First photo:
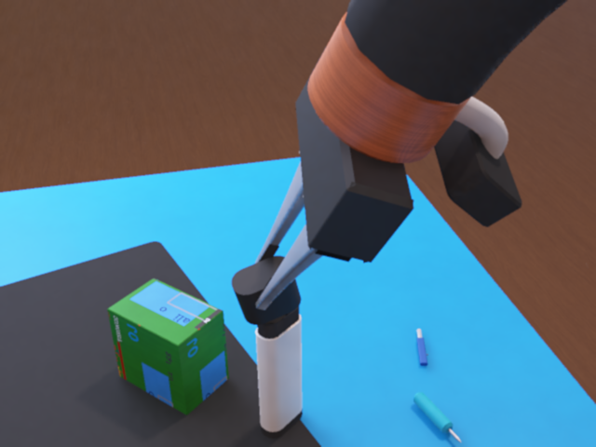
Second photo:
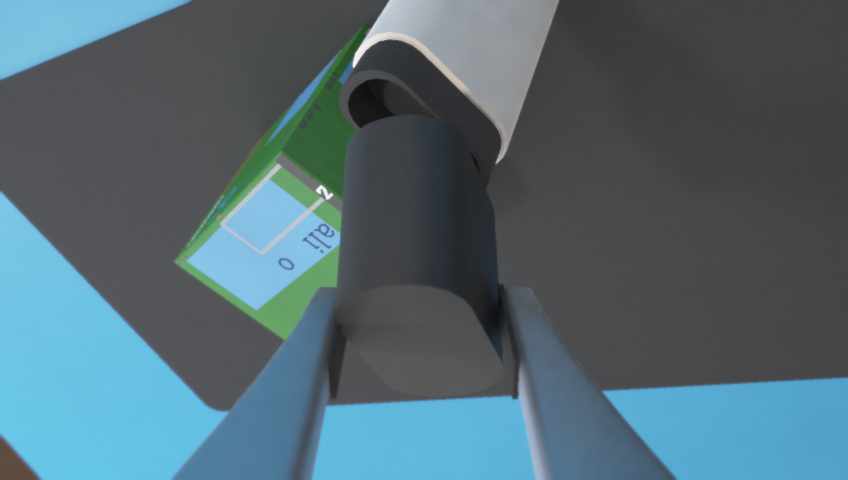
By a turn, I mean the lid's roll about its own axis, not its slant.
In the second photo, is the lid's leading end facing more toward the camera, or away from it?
away
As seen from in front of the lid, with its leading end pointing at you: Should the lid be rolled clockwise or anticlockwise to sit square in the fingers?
anticlockwise
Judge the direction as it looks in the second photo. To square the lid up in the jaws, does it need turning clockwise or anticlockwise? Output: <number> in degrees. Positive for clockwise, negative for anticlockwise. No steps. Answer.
18.2
